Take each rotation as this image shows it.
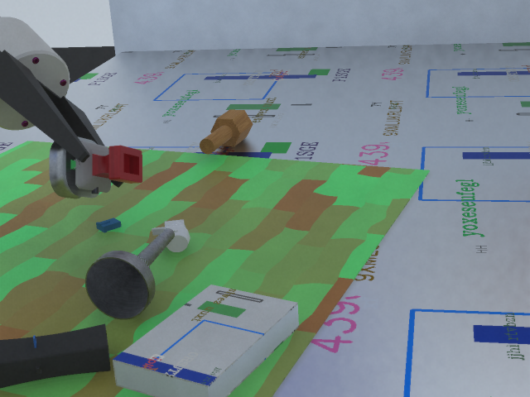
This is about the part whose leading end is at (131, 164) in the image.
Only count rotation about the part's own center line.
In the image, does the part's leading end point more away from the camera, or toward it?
Toward

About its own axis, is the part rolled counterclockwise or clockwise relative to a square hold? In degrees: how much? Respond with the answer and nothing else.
Counterclockwise, 16°
